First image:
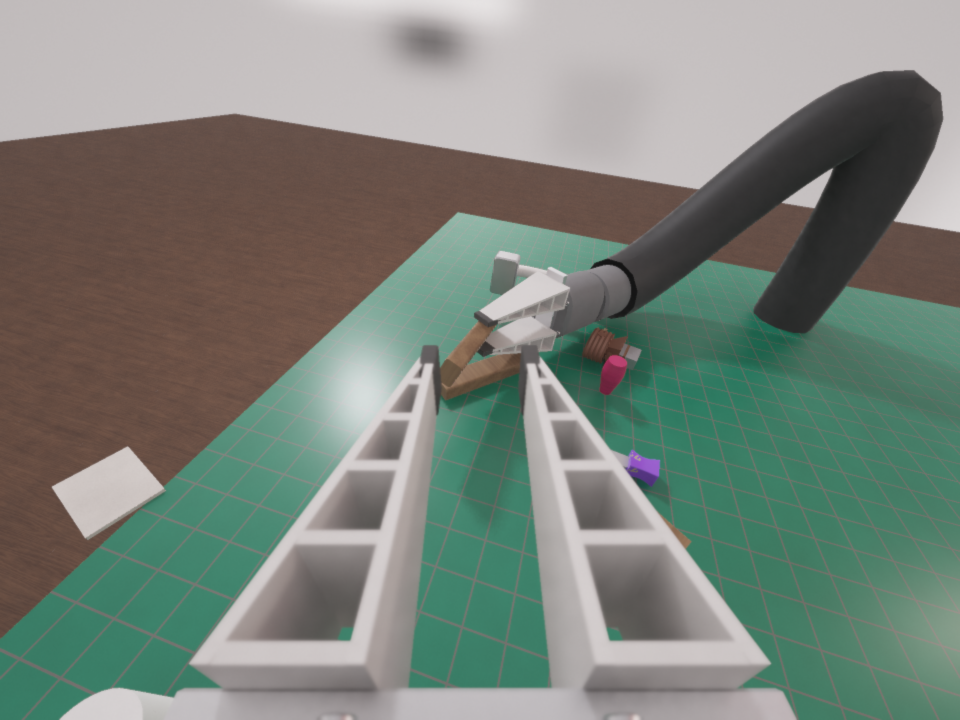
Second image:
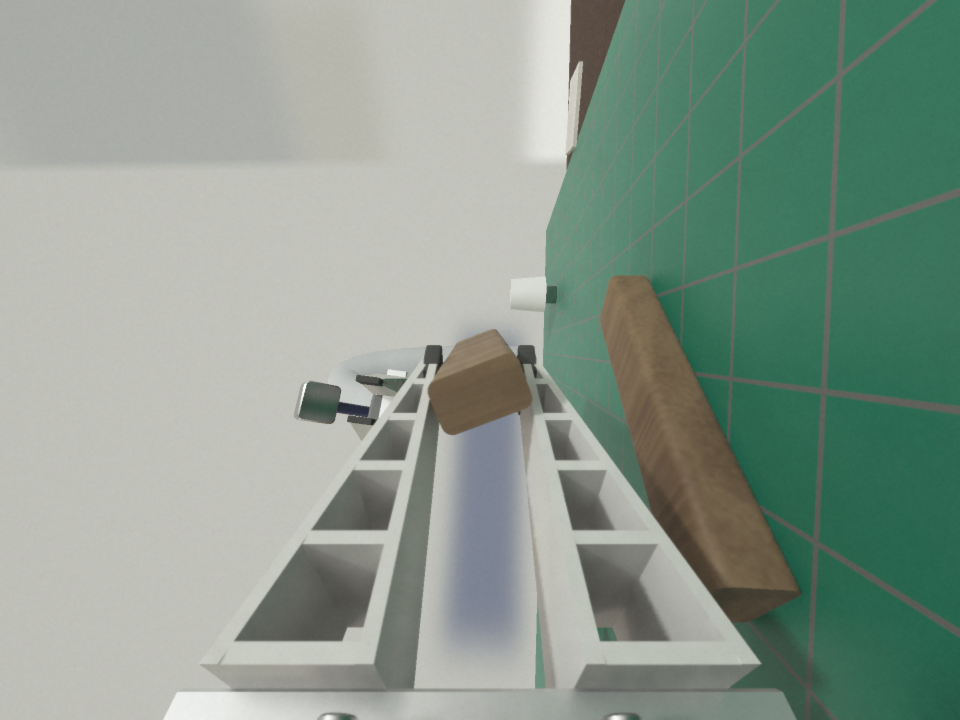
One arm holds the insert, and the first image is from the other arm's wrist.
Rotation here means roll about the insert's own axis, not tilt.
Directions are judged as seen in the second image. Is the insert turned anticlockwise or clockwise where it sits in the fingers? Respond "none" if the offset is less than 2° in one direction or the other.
anticlockwise
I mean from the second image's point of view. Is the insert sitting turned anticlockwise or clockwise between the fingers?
anticlockwise
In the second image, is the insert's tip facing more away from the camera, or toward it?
away
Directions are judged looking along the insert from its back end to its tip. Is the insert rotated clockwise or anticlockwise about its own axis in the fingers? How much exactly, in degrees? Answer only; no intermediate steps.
anticlockwise, 21°
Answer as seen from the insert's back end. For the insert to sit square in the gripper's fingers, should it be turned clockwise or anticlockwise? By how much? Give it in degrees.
clockwise, 21°
